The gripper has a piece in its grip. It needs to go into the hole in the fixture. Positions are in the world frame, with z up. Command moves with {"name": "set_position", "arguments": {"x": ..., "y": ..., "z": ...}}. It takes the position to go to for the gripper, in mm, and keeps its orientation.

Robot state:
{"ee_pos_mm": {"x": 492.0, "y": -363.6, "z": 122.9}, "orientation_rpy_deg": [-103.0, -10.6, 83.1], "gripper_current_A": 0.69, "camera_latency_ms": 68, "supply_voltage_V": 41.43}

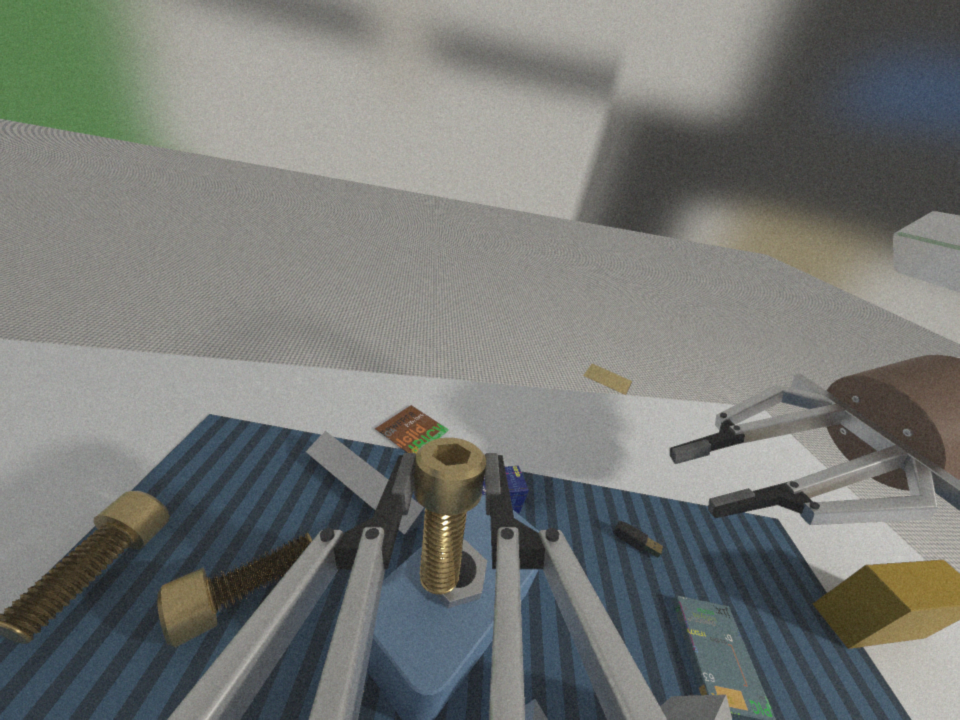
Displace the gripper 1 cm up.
{"name": "set_position", "arguments": {"x": 492.0, "y": -363.6, "z": 132.9}}

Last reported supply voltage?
41.43 V

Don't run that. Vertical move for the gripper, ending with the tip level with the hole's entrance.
{"name": "set_position", "arguments": {"x": 492.0, "y": -363.6, "z": 114.5}}
